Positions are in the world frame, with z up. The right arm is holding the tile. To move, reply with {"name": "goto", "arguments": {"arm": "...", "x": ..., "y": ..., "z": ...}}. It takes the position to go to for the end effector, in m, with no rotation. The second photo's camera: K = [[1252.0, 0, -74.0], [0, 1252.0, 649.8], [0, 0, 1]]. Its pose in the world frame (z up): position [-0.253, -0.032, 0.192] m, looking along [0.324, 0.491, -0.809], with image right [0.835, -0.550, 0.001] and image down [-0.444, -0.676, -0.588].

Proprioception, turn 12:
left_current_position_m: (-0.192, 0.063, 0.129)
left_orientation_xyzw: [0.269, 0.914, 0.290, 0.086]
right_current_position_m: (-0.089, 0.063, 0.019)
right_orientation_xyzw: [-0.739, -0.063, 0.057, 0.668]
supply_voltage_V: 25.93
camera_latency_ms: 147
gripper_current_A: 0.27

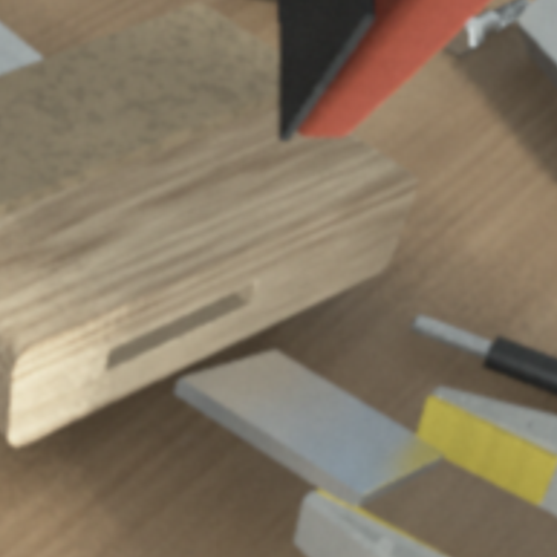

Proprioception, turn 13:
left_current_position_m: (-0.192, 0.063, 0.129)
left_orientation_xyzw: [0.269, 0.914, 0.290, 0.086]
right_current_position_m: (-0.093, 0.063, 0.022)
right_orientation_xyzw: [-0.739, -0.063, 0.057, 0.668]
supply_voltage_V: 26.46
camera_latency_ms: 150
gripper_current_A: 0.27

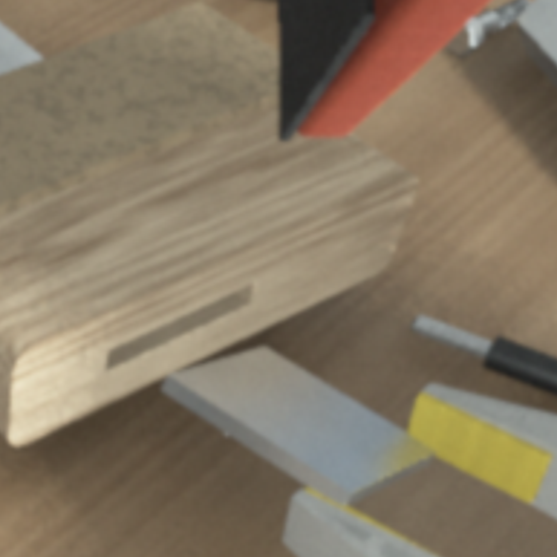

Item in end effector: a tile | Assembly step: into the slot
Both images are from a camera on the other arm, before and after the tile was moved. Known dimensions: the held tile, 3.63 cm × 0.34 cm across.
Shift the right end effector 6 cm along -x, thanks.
{"name": "goto", "arguments": {"arm": "right", "x": -0.153, "y": 0.063, "z": 0.022}}
